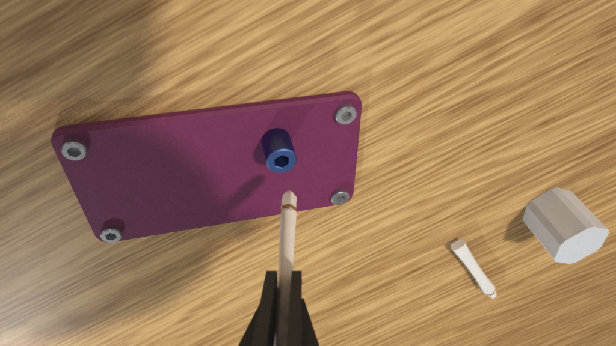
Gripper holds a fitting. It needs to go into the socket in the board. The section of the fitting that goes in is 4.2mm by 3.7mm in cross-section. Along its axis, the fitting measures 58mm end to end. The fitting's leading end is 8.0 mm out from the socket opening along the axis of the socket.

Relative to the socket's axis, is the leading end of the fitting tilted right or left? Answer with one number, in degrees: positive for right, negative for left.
+13

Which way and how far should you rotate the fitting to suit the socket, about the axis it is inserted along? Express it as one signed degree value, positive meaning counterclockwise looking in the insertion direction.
+14°

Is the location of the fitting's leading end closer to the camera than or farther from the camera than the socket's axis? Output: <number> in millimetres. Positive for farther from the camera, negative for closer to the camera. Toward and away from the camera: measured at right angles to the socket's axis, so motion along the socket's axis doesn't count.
+4.6

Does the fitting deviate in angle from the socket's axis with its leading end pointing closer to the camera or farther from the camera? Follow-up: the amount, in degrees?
3° farther

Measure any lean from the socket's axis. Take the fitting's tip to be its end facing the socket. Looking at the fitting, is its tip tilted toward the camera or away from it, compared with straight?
away

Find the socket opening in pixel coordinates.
[282, 162]

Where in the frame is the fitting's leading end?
[289, 193]

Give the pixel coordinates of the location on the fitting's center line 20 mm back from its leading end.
[286, 250]

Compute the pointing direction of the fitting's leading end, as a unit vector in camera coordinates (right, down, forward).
[0.00, -0.65, 0.76]

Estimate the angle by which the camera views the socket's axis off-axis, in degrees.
41

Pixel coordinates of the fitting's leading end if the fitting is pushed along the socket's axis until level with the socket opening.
[283, 174]
